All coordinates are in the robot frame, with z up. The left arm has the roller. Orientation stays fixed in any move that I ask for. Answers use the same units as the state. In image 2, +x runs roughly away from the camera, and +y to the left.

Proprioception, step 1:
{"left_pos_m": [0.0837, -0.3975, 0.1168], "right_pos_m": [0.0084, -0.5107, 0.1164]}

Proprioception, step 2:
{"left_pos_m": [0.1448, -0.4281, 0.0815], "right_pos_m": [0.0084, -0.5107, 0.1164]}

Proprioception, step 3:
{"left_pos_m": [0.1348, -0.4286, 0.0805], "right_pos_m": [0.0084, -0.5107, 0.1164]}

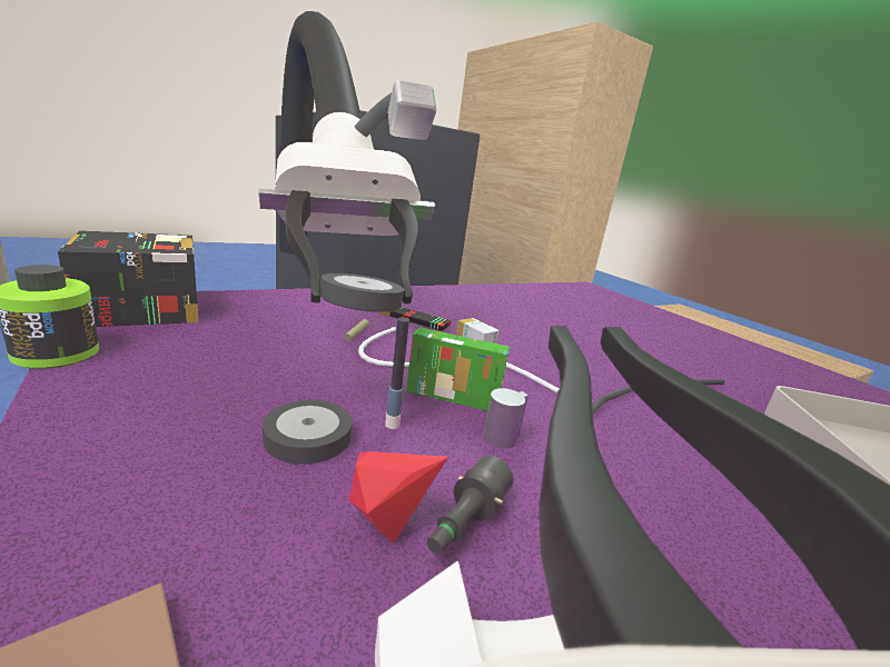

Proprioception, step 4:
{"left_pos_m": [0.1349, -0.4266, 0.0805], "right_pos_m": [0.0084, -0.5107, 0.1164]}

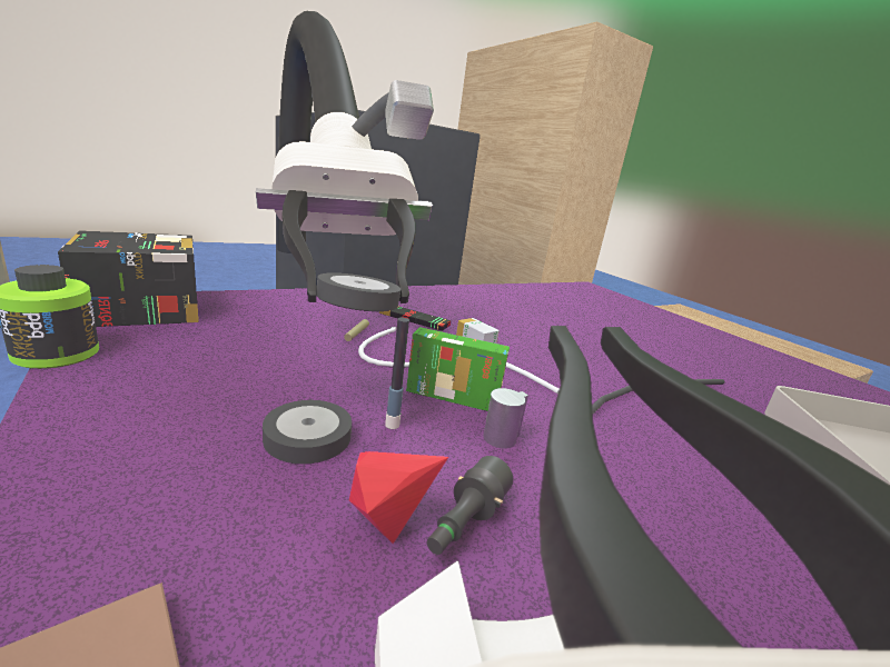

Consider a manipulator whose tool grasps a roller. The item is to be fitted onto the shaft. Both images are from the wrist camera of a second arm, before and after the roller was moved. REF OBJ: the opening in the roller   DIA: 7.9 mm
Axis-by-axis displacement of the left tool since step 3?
[0.0001, 0.0020, 0.0000]
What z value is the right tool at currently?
0.1164 m
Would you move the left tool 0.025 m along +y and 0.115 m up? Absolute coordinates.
[0.1349, -0.4016, 0.1955]
